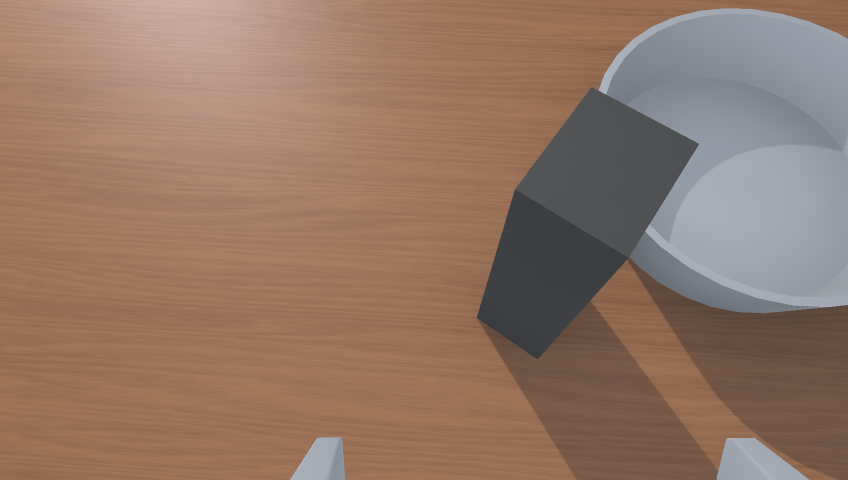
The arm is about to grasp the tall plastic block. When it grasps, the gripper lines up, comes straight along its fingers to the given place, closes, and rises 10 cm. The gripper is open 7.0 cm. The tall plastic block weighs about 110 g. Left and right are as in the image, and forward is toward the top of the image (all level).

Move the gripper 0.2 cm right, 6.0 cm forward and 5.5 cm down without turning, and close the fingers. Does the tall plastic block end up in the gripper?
No.

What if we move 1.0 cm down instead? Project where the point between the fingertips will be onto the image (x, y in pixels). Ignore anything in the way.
[523, 460]
